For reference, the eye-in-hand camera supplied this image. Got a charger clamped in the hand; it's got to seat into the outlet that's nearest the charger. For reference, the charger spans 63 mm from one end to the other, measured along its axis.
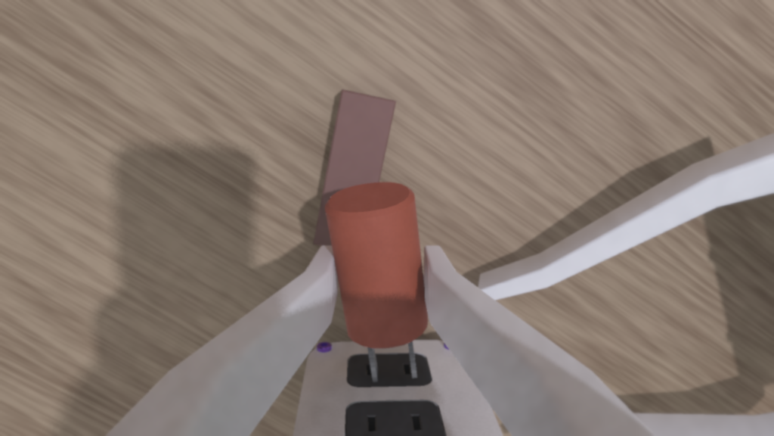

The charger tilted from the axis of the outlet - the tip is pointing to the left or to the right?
right
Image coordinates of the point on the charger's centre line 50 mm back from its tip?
[374, 236]
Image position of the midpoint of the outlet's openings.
[388, 368]
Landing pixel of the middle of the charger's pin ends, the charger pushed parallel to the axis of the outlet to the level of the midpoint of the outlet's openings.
[394, 378]
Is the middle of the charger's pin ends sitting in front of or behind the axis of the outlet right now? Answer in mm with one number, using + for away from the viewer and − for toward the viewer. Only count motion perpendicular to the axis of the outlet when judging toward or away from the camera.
-6.1
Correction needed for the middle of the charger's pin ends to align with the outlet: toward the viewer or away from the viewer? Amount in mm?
away, 6.1 mm
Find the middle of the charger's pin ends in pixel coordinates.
[394, 374]
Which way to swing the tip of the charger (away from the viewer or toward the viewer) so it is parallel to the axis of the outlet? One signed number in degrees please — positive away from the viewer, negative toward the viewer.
-9
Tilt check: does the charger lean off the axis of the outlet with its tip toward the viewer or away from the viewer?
away
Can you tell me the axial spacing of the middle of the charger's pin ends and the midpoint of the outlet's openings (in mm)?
1.4 mm
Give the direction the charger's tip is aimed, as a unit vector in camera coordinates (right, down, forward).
[0.13, 0.91, 0.40]
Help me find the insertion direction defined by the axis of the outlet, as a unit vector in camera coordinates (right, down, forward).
[0.00, 0.97, 0.25]
